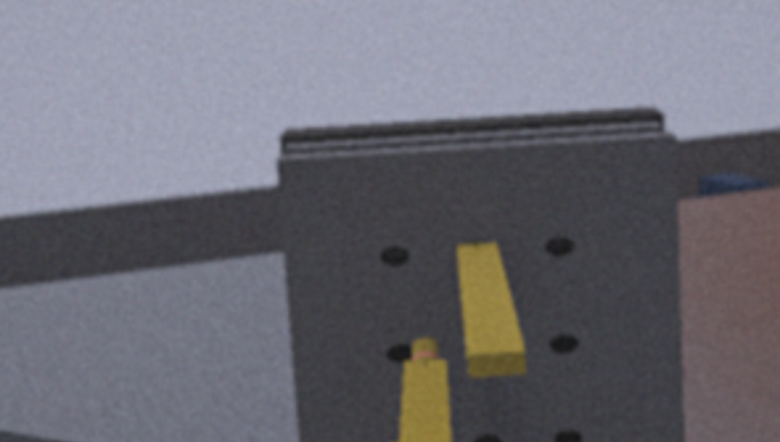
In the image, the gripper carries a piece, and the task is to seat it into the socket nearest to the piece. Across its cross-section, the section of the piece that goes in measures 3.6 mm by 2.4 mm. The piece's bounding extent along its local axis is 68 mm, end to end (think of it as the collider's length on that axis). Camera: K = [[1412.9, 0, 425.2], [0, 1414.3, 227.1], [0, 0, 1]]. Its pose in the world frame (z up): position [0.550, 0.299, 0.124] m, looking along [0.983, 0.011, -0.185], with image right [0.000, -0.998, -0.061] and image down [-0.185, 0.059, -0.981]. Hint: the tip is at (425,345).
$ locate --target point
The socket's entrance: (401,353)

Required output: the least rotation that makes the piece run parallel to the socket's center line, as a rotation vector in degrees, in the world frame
[0, 0, 0]
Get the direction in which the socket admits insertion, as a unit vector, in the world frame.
[1.00, 0.00, 0.00]
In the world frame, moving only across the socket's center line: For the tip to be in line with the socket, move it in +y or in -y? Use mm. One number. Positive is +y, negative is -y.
+3.6
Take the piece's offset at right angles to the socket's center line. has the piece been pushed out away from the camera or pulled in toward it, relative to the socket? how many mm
pulled in toward the camera, 1.9 mm
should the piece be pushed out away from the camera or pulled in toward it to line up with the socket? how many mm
pushed out away from the camera, 1.9 mm
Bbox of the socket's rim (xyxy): [387, 344, 415, 362]
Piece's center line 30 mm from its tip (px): (425,412)
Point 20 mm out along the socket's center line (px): (398,396)
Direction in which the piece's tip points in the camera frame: [0.00, -0.19, 0.98]
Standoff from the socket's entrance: 2.1 mm
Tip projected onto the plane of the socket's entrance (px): (425,341)
